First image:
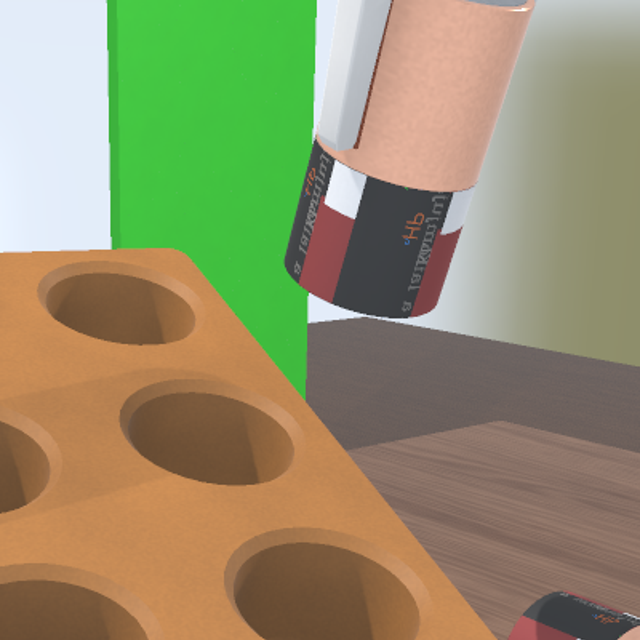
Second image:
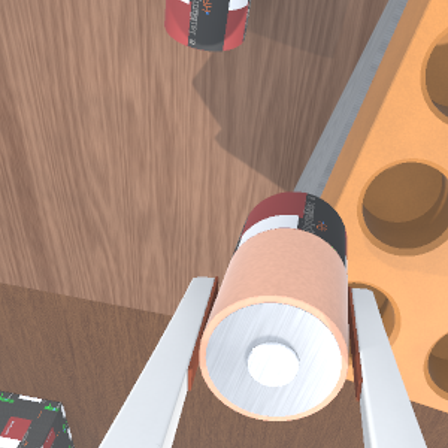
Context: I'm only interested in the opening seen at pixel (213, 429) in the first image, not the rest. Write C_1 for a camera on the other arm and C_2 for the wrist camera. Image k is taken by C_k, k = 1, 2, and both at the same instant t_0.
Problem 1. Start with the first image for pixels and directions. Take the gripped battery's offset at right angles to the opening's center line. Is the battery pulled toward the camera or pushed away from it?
pushed
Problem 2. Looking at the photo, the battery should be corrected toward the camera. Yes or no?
Yes
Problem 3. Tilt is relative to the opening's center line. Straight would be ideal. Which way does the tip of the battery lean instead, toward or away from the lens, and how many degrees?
Toward the lens, 2°
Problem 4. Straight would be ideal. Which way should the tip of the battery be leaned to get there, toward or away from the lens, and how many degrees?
Away from the lens, 2°
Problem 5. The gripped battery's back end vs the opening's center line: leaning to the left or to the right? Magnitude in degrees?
Right, 2°
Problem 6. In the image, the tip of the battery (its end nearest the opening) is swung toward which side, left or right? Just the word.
left
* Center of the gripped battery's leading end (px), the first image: x=361, y=280
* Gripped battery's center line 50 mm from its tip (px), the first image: x=431, y=37
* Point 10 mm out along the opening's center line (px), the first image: x=222, y=386
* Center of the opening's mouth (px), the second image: x=409, y=208
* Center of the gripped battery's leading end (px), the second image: x=294, y=239
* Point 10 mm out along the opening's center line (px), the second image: x=414, y=220
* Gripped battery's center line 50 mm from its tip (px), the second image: x=278, y=332
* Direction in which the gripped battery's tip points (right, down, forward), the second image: [0.02, -0.34, 0.94]
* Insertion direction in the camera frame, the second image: [-0.03, -0.34, 0.94]
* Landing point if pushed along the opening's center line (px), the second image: x=296, y=211
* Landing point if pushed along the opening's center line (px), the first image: x=337, y=374
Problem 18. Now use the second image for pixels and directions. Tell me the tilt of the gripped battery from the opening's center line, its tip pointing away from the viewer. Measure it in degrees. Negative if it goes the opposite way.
1
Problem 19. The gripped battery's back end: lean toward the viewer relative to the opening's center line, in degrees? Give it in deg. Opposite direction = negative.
1
